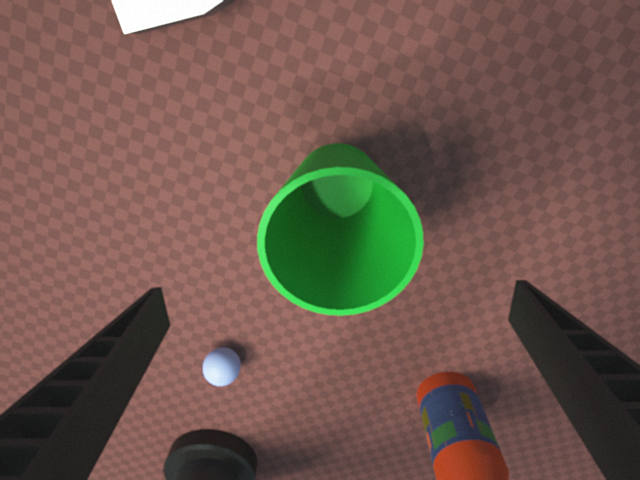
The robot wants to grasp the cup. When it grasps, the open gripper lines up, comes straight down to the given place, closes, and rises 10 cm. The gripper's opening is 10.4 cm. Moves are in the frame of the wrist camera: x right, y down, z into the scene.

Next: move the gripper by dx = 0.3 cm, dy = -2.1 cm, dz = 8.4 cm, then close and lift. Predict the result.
It's held firmly, and lifts cleanly.

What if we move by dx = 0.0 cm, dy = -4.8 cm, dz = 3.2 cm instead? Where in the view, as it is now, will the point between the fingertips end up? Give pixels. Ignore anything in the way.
[333, 163]

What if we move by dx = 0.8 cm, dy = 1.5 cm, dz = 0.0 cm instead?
[362, 352]

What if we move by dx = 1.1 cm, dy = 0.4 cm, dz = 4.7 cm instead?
[357, 296]

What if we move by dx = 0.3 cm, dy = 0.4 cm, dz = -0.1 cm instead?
[345, 316]

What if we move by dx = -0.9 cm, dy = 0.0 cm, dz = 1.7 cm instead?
[309, 296]

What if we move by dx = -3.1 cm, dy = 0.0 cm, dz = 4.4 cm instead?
[254, 287]

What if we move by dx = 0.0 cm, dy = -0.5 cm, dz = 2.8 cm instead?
[333, 277]

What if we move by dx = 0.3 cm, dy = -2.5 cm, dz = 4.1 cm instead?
[339, 226]
